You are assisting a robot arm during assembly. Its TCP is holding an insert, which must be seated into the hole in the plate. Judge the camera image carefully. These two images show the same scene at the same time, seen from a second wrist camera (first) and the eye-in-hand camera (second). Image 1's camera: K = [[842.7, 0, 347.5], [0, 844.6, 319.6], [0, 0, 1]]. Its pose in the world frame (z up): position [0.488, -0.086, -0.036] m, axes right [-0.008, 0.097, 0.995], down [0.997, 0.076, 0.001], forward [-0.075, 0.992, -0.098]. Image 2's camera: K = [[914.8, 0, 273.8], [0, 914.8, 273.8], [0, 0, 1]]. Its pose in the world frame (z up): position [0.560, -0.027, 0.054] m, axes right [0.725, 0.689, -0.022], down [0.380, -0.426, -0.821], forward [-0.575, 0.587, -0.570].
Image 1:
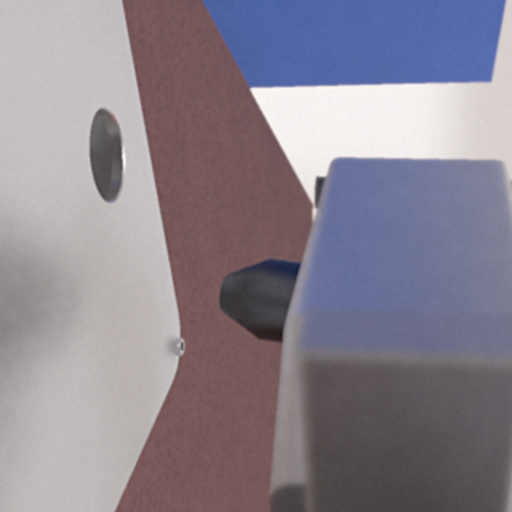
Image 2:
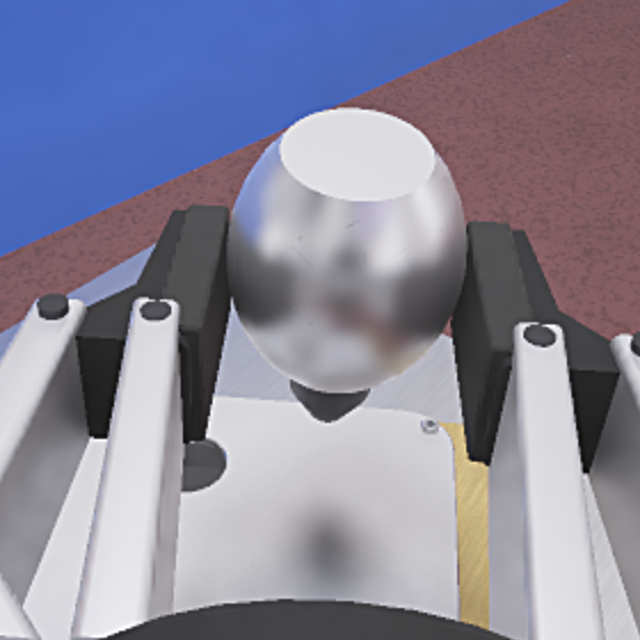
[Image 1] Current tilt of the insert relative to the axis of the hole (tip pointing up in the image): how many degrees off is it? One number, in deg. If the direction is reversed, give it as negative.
8

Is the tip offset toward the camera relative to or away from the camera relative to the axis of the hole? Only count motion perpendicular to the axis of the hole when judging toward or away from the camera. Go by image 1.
away

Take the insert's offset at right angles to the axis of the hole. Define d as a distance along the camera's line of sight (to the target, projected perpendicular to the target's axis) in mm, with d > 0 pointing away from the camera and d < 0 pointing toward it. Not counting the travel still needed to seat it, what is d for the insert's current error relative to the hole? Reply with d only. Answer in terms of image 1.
14.7

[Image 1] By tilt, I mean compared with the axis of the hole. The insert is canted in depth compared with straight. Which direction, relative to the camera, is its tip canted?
Away from the camera
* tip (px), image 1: (226, 293)
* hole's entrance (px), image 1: (108, 155)
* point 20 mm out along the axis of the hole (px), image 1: (215, 153)
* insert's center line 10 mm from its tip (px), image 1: (273, 300)
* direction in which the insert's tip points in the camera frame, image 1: [-0.97, -0.14, 0.18]
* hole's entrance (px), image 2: (188, 462)
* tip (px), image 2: (326, 407)
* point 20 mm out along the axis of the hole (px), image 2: (181, 394)
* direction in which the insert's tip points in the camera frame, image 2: [-0.04, 0.72, 0.69]
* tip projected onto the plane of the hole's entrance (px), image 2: (325, 467)
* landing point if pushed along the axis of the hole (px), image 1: (140, 293)

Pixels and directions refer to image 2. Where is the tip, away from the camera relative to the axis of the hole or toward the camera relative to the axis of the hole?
toward

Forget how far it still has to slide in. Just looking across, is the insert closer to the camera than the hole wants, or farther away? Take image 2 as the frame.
closer
